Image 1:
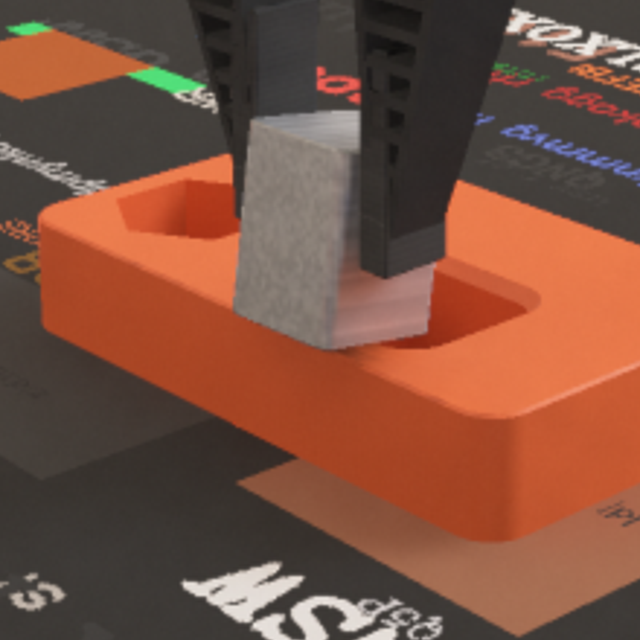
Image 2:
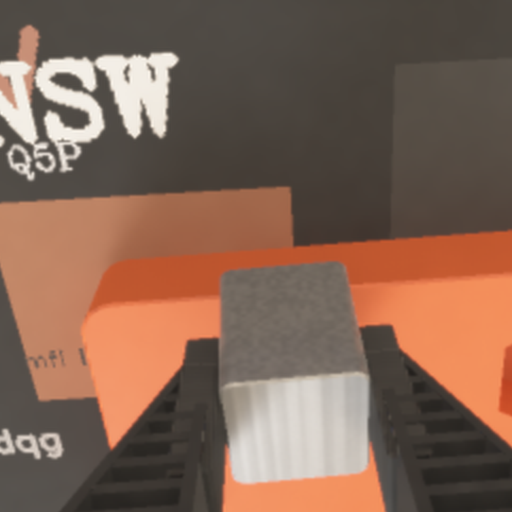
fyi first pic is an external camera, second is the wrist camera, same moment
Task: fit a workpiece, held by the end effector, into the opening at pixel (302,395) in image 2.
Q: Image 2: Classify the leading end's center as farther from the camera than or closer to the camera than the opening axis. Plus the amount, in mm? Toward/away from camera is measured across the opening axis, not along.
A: 17.7 mm closer
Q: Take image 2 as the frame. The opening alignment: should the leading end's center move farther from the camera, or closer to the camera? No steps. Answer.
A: farther
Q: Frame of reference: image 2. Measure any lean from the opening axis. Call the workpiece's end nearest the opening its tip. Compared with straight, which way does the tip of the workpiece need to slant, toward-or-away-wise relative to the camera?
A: Away from the camera
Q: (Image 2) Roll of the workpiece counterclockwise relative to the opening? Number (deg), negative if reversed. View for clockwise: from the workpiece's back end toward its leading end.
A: 0.0
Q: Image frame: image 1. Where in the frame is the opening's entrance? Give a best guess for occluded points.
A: x=413, y=297
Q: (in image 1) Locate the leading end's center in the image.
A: x=329, y=322
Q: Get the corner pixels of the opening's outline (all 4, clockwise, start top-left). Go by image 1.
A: x=284, y=295, x=416, y=250, x=542, y=299, x=409, y=349
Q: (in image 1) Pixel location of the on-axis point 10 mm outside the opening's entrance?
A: x=413, y=232
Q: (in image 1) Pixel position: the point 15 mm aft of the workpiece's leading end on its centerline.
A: x=340, y=217
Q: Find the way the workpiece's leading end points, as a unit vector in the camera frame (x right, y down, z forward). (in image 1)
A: [-0.10, 0.97, 0.20]
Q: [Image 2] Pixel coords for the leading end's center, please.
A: x=286, y=315
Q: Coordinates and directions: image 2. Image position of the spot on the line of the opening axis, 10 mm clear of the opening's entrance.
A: x=305, y=428
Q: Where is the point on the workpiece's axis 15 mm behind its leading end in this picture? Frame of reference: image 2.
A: x=292, y=374
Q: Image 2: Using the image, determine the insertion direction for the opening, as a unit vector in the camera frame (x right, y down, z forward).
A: [-0.05, -0.55, 0.83]
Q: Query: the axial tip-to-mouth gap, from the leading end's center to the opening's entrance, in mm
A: 1.8
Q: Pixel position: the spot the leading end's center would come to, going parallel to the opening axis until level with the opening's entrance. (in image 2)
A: x=285, y=310
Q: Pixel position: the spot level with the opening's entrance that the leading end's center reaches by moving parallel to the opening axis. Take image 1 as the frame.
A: x=329, y=334
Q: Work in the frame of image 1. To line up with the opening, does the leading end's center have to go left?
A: no
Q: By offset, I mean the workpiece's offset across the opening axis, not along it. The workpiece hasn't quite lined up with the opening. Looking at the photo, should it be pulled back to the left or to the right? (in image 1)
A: It should be pulled back to the right.
